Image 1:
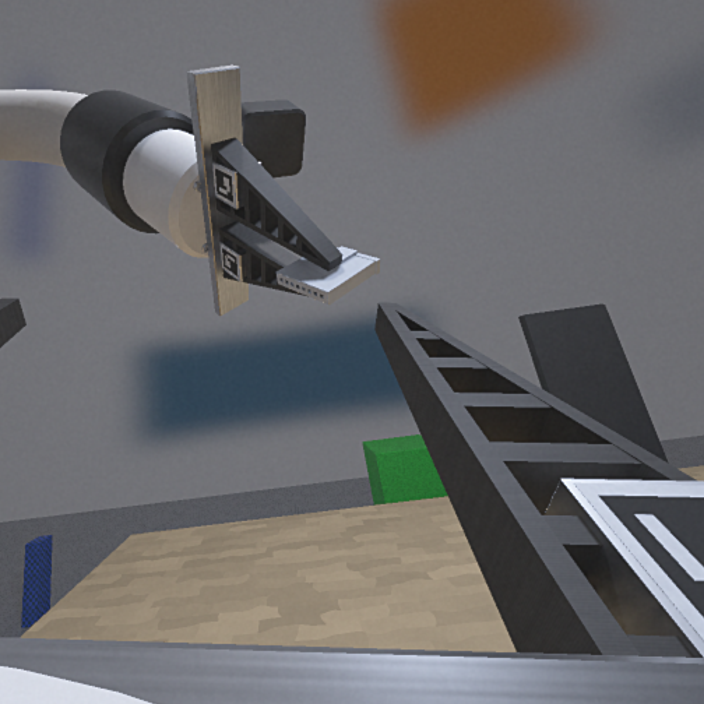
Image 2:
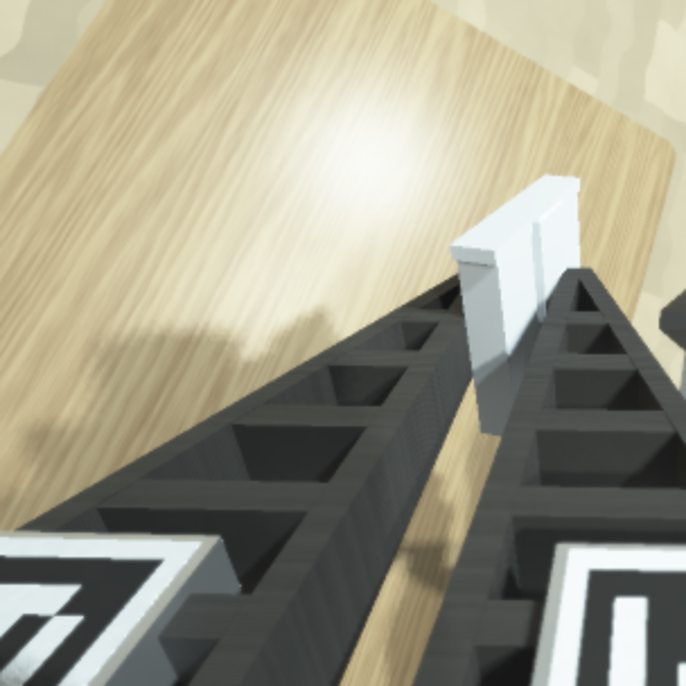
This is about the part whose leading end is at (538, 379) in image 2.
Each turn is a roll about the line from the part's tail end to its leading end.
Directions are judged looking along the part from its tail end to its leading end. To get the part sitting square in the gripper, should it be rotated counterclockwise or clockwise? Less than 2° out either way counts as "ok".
Counterclockwise

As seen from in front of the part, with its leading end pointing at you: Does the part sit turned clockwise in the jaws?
No
